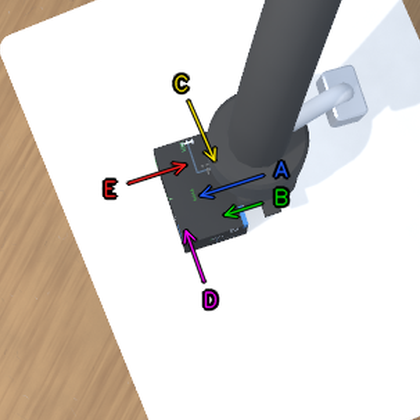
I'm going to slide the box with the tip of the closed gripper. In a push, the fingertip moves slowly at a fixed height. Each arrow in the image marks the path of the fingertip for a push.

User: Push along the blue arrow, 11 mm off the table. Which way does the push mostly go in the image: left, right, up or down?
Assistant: left

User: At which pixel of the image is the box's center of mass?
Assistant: (200, 192)

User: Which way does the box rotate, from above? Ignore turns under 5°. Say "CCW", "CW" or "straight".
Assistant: straight
